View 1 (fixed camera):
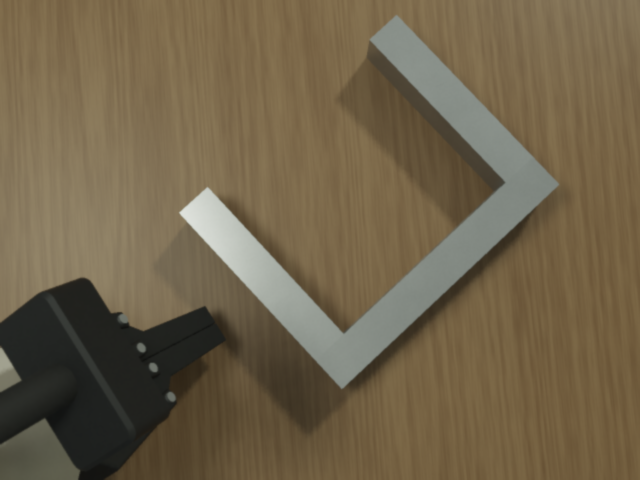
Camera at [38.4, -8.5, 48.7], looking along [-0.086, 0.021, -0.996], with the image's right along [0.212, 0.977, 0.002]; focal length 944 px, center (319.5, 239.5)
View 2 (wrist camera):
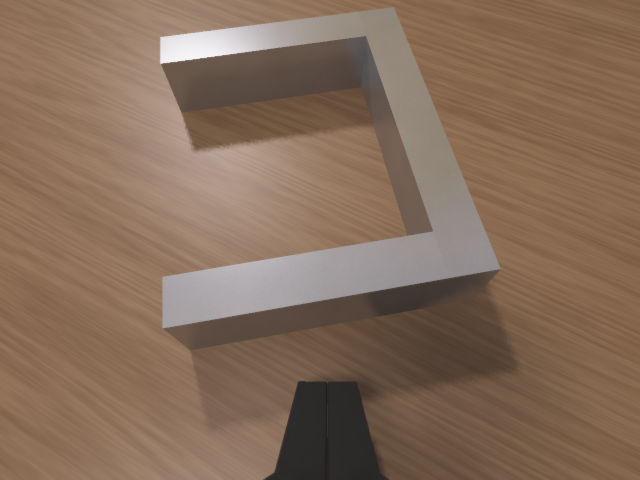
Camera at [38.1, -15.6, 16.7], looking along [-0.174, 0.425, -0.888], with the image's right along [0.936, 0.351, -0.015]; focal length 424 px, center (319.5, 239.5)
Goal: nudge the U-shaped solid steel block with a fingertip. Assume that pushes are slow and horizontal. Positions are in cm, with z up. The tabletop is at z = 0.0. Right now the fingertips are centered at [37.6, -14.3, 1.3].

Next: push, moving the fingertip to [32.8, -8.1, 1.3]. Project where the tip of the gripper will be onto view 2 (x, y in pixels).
[269, 221]

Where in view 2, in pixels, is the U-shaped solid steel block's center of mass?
[338, 152]

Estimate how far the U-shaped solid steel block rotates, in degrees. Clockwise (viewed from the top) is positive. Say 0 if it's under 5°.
17
